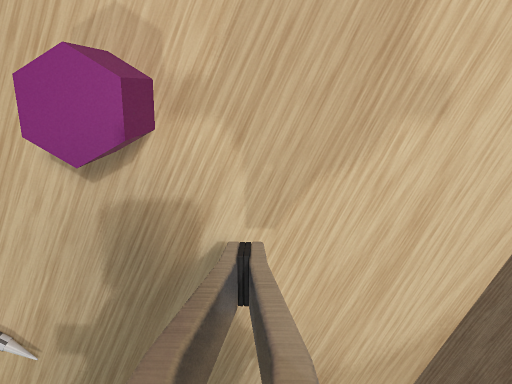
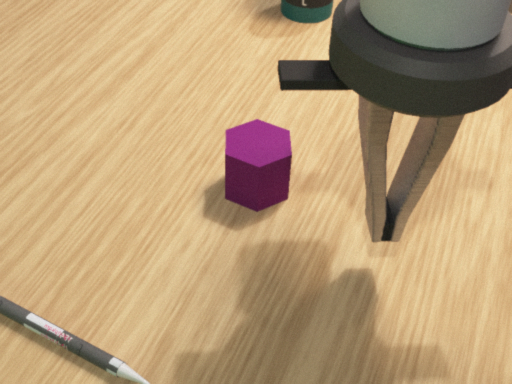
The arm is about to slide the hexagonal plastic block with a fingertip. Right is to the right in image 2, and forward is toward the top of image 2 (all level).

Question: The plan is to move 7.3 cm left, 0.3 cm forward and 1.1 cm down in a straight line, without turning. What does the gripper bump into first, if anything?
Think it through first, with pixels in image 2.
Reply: Path of the gripper's tip: [382, 226] to [251, 233]
Height above the table: 3.2 cm to 2.1 cm
Nothing is in the way.
Answer: Nothing
